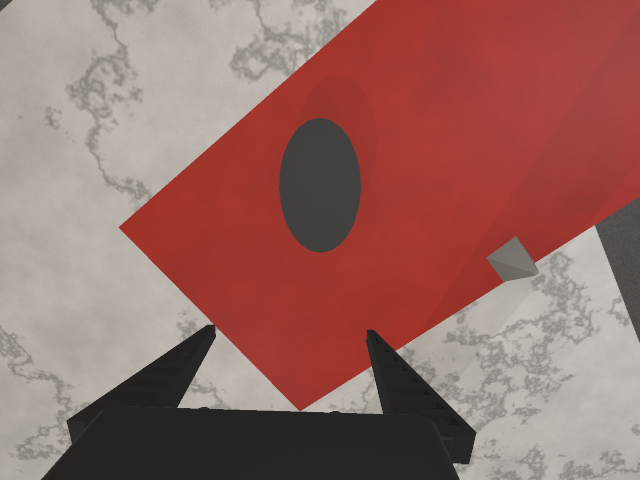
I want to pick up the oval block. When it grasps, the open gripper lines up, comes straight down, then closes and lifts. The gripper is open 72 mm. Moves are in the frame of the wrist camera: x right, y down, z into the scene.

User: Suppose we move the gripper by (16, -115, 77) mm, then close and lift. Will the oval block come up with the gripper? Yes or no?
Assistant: Yes

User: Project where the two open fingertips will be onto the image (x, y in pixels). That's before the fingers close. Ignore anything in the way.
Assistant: (275, 143) and (371, 147)

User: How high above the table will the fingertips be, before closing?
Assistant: 7 mm

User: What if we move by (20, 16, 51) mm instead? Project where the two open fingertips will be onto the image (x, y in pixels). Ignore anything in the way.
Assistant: (275, 329) and (384, 333)

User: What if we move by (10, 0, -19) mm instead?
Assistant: (223, 345) and (399, 351)

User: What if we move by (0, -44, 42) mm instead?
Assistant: (240, 238) and (355, 243)

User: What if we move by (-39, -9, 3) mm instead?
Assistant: (137, 309) and (285, 314)
